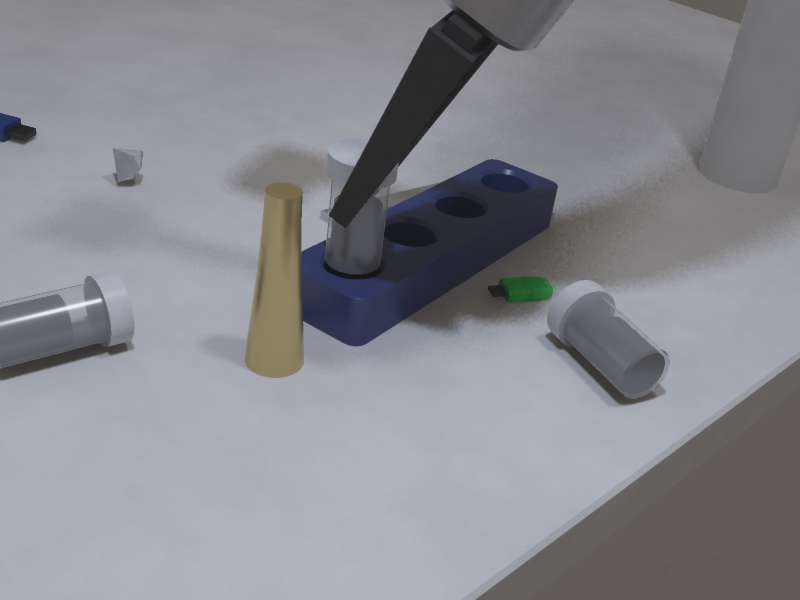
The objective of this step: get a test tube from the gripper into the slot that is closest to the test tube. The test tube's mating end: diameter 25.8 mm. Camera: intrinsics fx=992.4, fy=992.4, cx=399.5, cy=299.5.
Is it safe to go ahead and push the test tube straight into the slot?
Yes. It's lined up and straight, so slide it straight in.

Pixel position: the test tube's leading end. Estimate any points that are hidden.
(352, 261)

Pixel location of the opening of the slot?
(352, 262)

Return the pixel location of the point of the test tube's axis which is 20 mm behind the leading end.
(356, 223)

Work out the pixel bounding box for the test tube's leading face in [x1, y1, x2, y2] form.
[327, 249, 377, 274]

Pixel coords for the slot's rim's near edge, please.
(351, 276)

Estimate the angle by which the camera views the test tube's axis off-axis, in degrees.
60 degrees

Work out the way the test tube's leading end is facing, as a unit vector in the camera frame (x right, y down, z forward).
[-0.12, 0.85, 0.52]

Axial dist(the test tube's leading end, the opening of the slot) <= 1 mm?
Yes

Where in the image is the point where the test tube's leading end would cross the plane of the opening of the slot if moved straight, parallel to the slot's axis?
(352, 262)

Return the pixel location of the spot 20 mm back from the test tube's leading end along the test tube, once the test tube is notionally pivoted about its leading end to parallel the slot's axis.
(356, 223)
